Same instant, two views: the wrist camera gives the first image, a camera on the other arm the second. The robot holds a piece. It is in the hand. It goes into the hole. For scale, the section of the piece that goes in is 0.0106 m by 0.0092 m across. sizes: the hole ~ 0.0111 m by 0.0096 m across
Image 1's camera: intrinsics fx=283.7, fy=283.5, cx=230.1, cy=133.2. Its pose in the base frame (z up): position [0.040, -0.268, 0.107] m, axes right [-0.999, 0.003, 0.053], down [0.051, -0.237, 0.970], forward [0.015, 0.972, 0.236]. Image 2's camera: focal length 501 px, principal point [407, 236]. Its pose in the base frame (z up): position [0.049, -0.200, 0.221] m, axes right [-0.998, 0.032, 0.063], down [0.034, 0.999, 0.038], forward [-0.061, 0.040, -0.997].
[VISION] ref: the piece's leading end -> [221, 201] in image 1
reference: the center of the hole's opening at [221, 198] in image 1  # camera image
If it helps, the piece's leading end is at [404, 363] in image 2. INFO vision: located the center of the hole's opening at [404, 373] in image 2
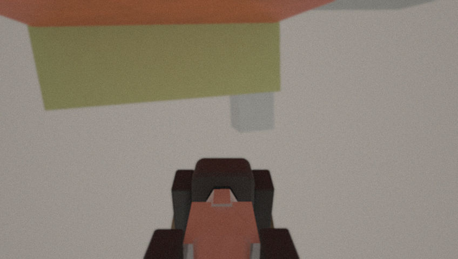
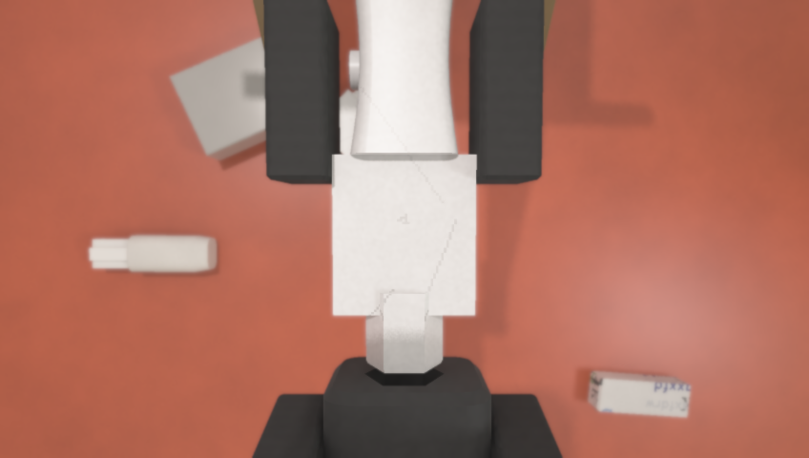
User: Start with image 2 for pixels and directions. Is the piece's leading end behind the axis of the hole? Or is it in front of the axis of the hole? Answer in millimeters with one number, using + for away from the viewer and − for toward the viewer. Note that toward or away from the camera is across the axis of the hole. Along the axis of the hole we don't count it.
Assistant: 0.0
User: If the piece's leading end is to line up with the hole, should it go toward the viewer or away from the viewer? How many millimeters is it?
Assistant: 0.0 mm
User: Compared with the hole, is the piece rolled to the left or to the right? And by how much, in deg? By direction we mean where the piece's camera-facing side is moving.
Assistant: 0.0 degrees
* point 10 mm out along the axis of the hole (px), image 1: [221, 214]
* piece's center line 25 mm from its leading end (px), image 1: [221, 247]
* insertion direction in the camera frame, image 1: [-0.03, -0.25, 0.97]
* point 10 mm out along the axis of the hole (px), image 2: [404, 302]
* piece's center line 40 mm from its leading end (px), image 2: [404, 69]
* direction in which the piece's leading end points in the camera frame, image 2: [0.00, 1.00, 0.05]
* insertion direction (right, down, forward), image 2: [0.00, 1.00, 0.05]
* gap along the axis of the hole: 1.5 mm
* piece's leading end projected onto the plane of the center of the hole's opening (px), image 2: [404, 373]
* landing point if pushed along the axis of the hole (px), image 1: [221, 198]
